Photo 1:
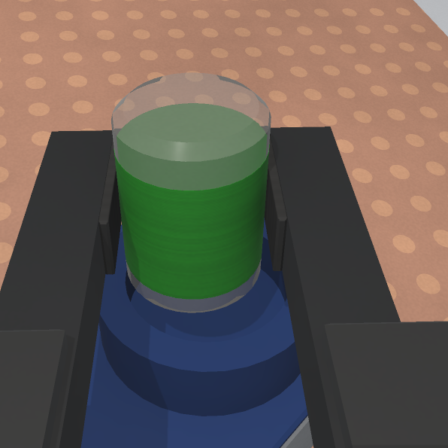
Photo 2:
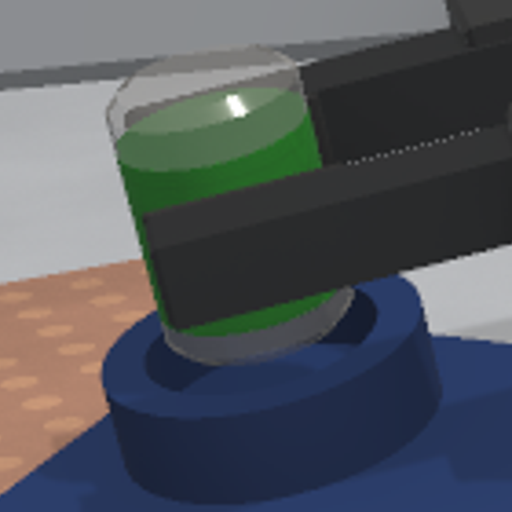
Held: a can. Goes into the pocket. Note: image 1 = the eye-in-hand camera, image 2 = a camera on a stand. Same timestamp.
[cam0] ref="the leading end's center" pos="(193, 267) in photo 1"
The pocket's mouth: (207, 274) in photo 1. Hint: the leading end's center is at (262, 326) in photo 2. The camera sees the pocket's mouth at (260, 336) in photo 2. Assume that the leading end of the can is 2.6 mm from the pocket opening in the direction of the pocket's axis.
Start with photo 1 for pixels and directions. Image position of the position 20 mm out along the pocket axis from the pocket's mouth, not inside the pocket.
(207, 196)
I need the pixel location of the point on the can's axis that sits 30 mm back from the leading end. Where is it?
(191, 139)
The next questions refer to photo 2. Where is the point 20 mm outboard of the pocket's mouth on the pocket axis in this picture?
(226, 204)
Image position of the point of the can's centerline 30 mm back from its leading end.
(210, 124)
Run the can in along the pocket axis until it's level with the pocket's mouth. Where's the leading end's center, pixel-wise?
(266, 343)
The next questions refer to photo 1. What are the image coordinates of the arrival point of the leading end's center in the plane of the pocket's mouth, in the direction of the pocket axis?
(194, 276)
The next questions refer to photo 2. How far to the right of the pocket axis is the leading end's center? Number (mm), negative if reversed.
0.5
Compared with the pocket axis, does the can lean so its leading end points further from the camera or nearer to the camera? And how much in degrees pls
0.0°
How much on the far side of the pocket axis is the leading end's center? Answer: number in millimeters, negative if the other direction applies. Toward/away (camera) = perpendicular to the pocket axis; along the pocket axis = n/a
-2.7
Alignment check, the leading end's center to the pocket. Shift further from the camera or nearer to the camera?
further
